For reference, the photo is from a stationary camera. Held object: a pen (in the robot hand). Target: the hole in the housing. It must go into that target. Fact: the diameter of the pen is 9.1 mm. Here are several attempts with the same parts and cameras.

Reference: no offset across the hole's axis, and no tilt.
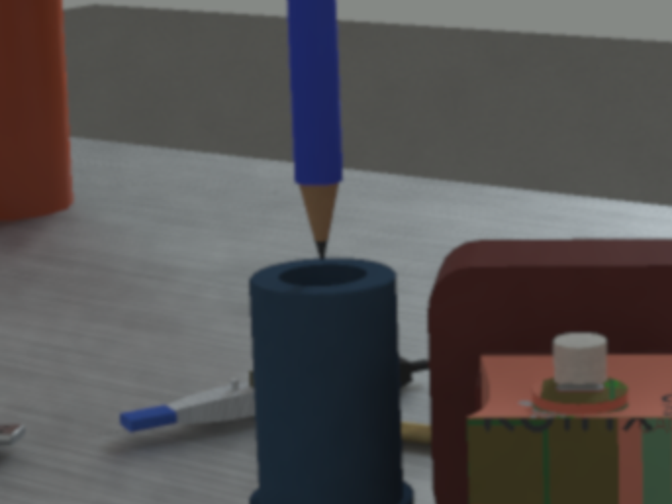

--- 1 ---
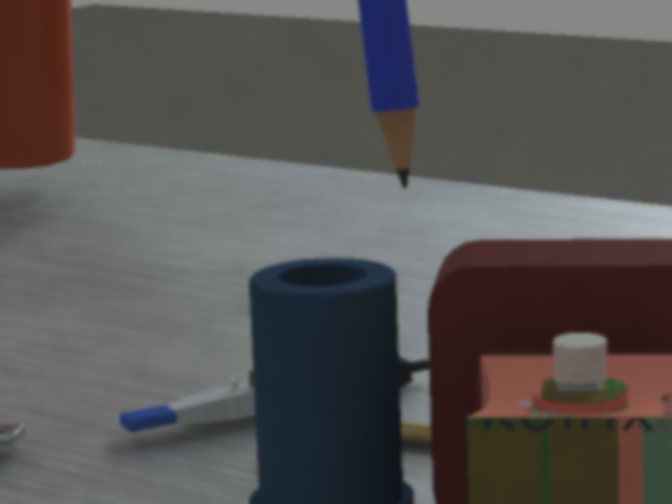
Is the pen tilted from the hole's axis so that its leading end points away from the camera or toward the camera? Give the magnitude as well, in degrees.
Toward, 6°

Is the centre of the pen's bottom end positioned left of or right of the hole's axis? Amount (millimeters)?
Right, 16.0 mm

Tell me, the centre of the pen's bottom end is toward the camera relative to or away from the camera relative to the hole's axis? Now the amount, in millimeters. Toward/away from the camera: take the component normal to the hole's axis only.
Away, 1.4 mm

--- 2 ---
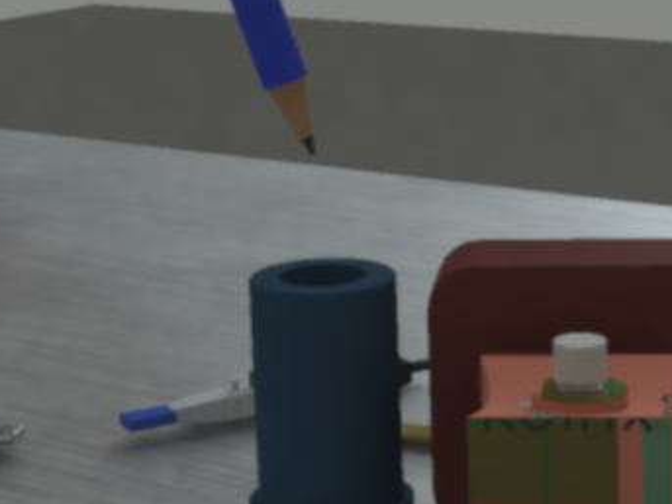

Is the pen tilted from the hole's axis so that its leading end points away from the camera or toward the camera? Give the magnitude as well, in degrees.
Toward, 4°

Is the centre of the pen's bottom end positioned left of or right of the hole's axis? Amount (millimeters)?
Left, 0.9 mm

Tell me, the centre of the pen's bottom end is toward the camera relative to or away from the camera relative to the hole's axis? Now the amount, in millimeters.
Away, 14.5 mm

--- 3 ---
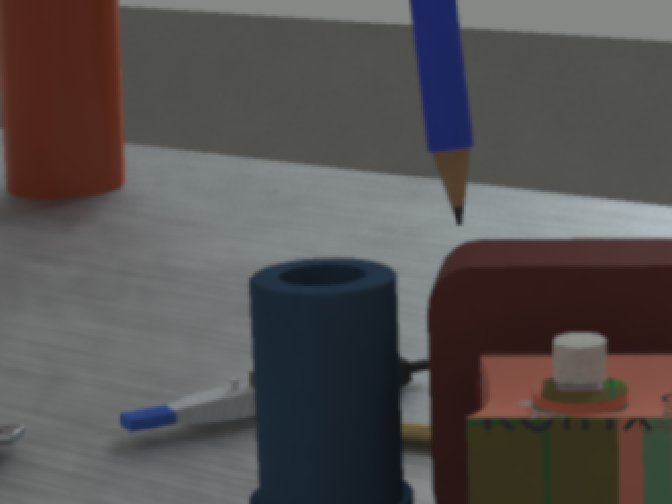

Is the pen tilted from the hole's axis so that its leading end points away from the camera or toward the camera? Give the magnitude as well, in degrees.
Toward, 8°

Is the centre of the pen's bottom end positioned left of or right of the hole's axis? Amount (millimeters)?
Right, 26.5 mm

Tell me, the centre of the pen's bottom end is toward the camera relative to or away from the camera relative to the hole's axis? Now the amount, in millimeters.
Away, 11.7 mm

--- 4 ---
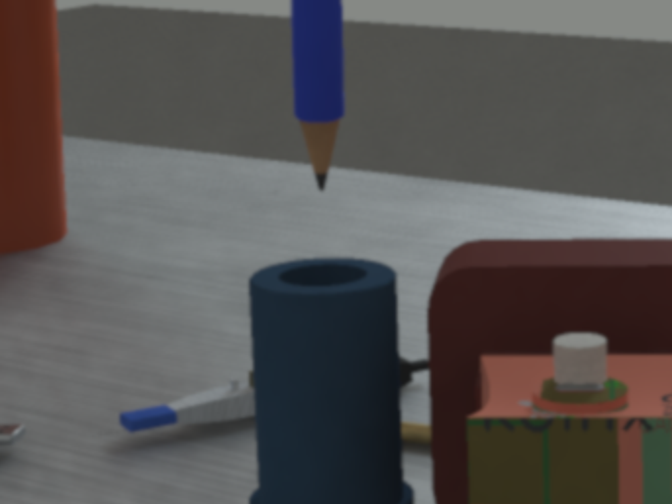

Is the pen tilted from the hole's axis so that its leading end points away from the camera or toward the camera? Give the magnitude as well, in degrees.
Away, 11°

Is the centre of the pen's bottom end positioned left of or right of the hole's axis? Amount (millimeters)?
Right, 0.4 mm

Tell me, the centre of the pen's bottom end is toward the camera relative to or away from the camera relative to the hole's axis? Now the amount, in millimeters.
Toward, 6.0 mm

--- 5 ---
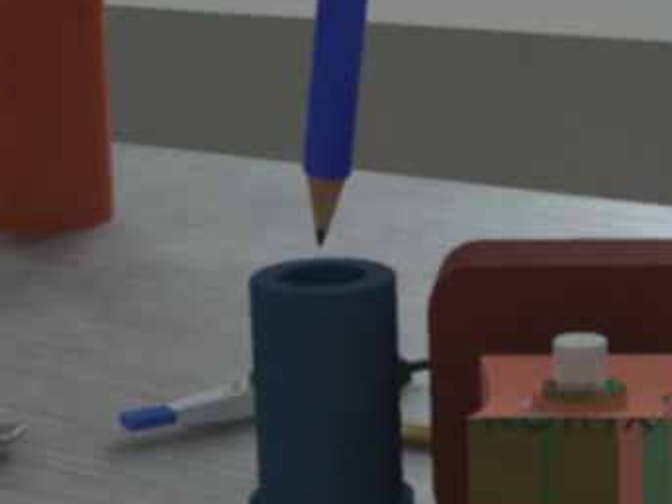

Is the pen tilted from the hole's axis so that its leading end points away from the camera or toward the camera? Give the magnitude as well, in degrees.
Away, 9°

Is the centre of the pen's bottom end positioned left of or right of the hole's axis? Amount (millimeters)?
Left, 0.3 mm

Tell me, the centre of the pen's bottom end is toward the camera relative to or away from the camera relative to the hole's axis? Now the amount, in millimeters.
Away, 1.4 mm

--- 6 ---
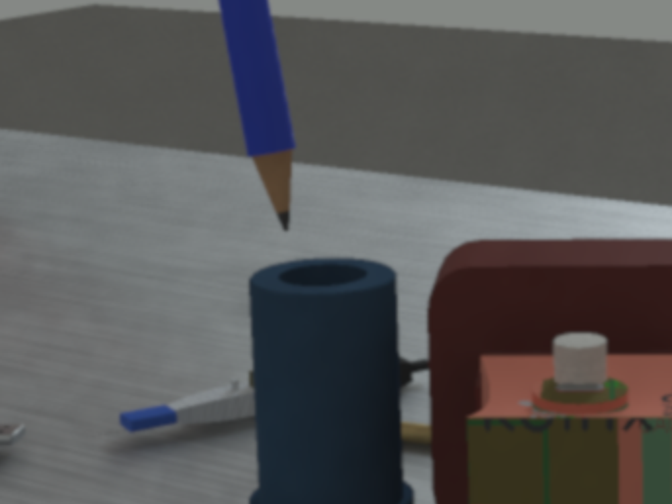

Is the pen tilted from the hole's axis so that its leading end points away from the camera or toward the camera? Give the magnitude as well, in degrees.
Toward, 8°

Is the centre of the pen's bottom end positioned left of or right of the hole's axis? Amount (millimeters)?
Left, 6.4 mm

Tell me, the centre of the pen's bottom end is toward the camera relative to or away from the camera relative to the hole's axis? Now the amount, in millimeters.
Toward, 0.6 mm
